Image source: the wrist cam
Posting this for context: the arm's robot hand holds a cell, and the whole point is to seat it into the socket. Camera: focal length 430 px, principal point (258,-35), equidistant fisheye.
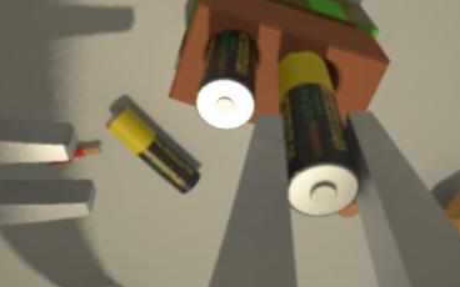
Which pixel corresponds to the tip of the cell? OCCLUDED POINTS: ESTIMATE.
(301,72)

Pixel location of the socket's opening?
(314,81)

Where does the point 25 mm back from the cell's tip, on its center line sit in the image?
(308,107)

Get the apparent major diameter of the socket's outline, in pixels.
52 px

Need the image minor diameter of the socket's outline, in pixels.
45 px

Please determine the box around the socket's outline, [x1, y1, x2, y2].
[288, 58, 340, 103]

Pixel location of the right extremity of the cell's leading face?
(325,66)

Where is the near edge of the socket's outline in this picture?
(309,58)

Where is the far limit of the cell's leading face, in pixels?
(306,93)

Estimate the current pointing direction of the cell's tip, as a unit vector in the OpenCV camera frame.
[0.01, -0.21, 0.98]

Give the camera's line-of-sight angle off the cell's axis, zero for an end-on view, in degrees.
27°

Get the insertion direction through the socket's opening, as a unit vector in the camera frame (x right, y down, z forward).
[0.00, -0.21, 0.98]

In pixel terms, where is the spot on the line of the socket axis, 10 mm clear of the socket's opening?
(317,94)

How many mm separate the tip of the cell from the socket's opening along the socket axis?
6.2 mm

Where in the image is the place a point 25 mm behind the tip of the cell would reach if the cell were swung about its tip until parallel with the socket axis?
(308,107)

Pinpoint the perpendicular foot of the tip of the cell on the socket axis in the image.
(316,89)

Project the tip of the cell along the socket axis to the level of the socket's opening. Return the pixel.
(300,65)

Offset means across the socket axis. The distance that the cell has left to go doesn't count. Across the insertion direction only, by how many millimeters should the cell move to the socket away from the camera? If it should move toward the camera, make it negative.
+8.3 mm

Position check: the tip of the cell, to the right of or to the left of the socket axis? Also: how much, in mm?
left, 3.9 mm

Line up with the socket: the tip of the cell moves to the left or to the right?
right
